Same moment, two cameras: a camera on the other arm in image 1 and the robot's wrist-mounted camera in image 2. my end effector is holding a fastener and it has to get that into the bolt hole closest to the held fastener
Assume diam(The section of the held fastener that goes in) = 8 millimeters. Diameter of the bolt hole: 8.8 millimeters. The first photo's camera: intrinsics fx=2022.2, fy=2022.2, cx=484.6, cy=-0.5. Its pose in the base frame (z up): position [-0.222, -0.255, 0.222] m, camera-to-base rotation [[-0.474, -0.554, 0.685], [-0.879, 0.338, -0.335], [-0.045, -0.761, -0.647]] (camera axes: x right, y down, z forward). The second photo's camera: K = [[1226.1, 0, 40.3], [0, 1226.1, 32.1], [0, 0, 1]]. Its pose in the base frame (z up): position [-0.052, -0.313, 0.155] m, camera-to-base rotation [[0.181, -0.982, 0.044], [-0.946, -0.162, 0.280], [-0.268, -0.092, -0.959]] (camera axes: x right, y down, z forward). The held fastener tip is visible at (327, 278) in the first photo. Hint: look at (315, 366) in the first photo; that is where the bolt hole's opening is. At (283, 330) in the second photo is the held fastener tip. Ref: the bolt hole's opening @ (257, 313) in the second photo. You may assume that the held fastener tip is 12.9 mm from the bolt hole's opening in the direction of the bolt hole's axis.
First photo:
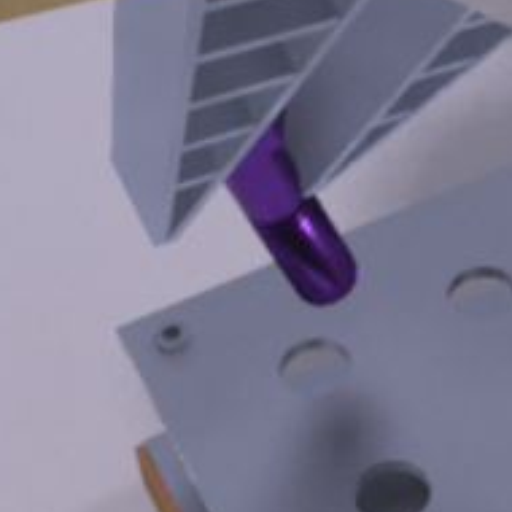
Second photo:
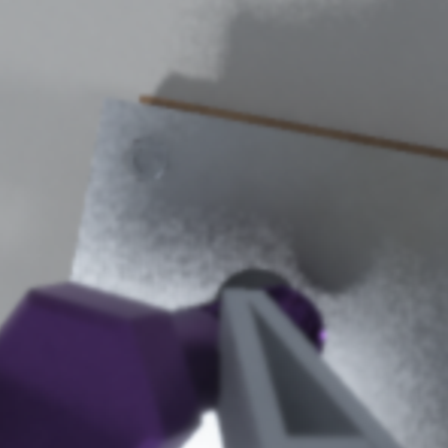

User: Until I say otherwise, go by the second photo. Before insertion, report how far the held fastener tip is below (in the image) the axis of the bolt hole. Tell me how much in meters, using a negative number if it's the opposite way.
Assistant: -0.0003
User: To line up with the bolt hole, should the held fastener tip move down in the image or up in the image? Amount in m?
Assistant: 0.0003 m down
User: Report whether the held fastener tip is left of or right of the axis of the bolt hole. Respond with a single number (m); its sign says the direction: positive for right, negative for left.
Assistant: 0.0036
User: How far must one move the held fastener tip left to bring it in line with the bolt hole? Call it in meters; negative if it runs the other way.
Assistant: 0.0036
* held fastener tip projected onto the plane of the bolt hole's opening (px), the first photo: (337, 350)
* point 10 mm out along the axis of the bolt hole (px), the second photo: (246, 328)
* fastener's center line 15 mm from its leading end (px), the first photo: (283, 210)
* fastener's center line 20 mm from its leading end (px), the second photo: (184, 363)
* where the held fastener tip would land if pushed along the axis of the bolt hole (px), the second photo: (294, 312)
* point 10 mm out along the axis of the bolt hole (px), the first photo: (306, 311)
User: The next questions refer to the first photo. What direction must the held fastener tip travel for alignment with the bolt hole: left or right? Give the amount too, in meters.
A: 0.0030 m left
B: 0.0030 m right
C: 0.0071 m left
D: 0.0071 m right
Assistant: A
